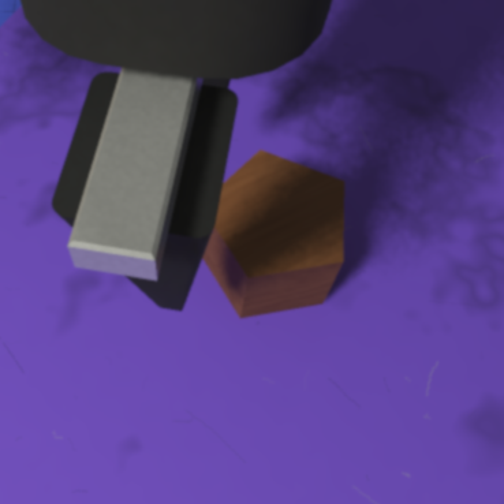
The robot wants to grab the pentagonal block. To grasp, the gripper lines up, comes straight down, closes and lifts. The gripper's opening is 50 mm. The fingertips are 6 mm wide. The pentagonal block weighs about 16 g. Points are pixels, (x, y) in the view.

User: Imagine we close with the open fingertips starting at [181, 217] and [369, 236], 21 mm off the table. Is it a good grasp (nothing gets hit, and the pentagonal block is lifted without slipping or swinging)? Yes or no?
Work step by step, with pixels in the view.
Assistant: Way in: clear.
The fingers overlap it by 6 mm from their tips.
Width at the pads: 36 mm
Once gripped, the pads press on it head-on.
Weight: about 16 g
Center of mass: [272, 238], 2 mm horizontally from the middle of where it's gripped
The pads can hold that.
Answer: Yes
